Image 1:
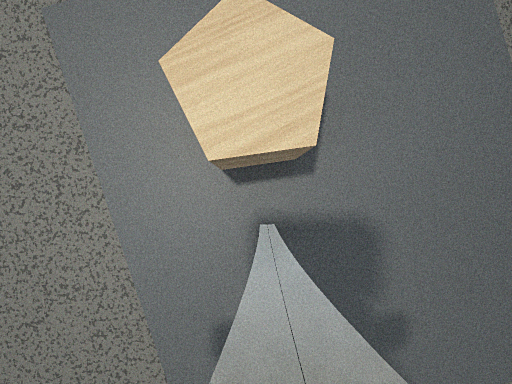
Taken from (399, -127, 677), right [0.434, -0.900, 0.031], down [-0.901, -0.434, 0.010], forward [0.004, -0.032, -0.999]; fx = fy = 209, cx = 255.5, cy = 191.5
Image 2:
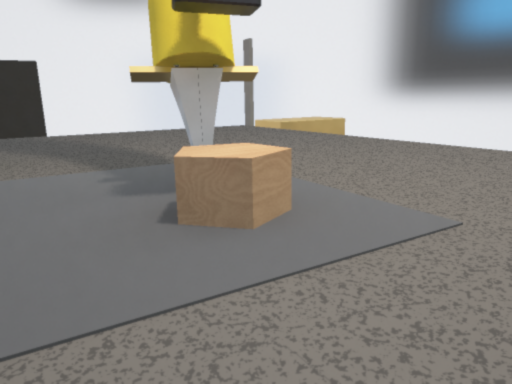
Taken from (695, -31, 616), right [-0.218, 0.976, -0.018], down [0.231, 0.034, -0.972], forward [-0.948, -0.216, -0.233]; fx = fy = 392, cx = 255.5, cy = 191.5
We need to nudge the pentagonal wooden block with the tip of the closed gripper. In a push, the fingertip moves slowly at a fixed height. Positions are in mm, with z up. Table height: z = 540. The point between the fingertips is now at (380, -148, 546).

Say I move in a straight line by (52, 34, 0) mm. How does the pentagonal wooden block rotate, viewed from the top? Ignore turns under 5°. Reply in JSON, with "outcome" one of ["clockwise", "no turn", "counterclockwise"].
{"outcome": "no turn"}
